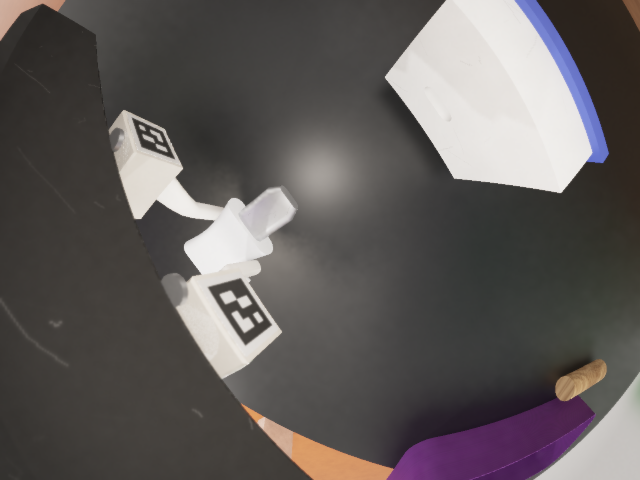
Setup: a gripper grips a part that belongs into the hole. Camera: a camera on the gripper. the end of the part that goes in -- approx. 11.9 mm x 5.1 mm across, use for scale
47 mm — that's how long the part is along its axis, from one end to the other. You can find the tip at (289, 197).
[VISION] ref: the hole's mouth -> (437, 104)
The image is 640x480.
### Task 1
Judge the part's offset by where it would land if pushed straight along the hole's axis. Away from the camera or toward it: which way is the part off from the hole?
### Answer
toward
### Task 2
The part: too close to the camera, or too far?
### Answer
Too close
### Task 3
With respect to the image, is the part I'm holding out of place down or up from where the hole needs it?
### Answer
up
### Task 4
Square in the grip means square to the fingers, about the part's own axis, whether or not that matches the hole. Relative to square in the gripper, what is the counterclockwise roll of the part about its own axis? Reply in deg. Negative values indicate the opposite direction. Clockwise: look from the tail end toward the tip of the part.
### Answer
-17
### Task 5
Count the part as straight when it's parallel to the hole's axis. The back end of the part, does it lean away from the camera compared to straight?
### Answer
Yes
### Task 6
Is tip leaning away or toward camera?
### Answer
toward
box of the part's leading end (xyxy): [280, 185, 298, 208]
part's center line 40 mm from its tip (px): (212, 256)
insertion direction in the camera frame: [0.79, -0.60, -0.15]
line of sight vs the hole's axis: 59 degrees
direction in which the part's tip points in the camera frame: [0.78, -0.46, -0.43]
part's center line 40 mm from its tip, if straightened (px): (198, 274)
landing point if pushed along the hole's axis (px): (435, 91)
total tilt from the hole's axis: 18 degrees
